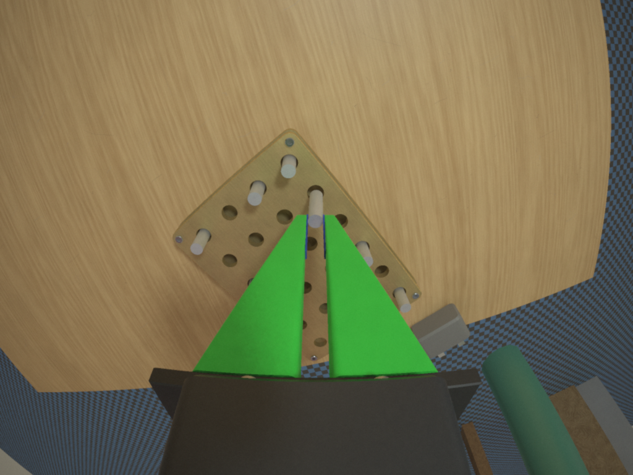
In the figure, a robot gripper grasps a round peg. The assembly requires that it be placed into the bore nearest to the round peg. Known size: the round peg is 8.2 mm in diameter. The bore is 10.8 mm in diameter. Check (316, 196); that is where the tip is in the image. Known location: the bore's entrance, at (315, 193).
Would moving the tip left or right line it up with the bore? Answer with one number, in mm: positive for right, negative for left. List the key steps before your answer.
Tip at (316, 196), bore at (315, 193)
Gap along the axis ≈ 2.3 mm
Pushed straight in, it lands at (316, 194)
Its miss has a component of 0.2 px right
Scale that way ≈ 1.6 px/mm
Offset = 0.2 / 1.6 = 0.1 mm
=> -0.1
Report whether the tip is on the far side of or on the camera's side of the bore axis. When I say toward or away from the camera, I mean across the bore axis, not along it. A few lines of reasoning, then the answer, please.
Tip at (316, 196), bore at (315, 193)
Gap along the axis ≈ 2.3 mm
Pushed straight in, it lands at (316, 194)
Its miss has a component of 1.7 px away from the camera
Scale that way ≈ 1.5 px/mm
Offset = 1.7 / 1.5 = 1.1 mm
=> far side
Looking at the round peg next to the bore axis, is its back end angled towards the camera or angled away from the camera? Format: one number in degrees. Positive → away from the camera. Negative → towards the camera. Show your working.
If it were straight, the round peg would be seen about 20° from end-on
It's seen about 25° from end-on
Its back end leans 25 - 20 = 5° away from the camera, so its tip points towards the camera
=> 5
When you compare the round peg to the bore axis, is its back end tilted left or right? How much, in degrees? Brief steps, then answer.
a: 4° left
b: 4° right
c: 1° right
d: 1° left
Tip at (316, 196)
30 mm back along its center line: (315, 218)
If it were straight, that would be at (318, 214)
The difference has a component of 3.9 px left
At about 1.84 px/mm, that's 3.9 / 1.84 = 2.1 mm
Its back end leans asin(2.1 / 30) = 4° that way, so its tip points right
=> a
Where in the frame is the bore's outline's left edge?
(307, 194)
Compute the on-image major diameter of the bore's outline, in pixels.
17
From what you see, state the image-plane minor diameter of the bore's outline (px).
16
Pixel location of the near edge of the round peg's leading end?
(315, 190)
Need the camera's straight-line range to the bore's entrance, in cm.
21.4 cm
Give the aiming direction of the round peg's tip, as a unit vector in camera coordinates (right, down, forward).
[0.02, -0.53, 0.85]
